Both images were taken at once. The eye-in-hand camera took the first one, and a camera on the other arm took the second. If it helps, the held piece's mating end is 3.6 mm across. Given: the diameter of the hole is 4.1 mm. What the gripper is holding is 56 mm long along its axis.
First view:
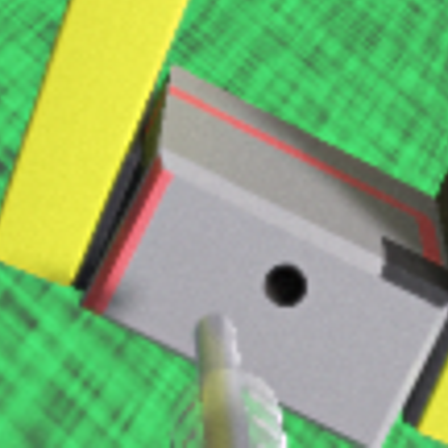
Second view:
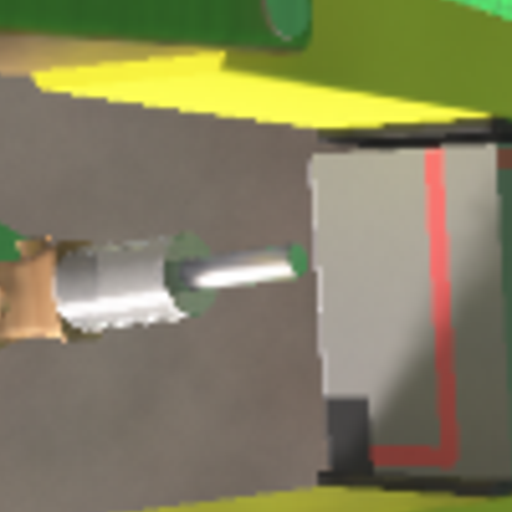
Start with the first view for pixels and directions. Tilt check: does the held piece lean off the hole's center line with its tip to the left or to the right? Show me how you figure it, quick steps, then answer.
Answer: Tip at (213, 332)
10 mm back along its center line: (222, 400)
If it were straight, that would be at (209, 399)
The difference has a component of 12.8 px to the right
At about 12.34 px/mm, that's 12.8 / 12.34 = 1.0 mm
Its rear end leans asin(1.0 / 10) = 6° that way, so its tip points to the left
So: left
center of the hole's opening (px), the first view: (285, 285)
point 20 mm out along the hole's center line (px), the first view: (287, 414)
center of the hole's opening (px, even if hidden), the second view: (345, 315)
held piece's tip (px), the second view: (298, 259)
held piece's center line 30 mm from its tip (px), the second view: (68, 292)
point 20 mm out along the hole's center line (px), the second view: (186, 317)
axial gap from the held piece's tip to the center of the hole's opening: 7.6 mm
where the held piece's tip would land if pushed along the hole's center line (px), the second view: (360, 258)
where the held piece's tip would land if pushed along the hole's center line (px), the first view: (216, 287)
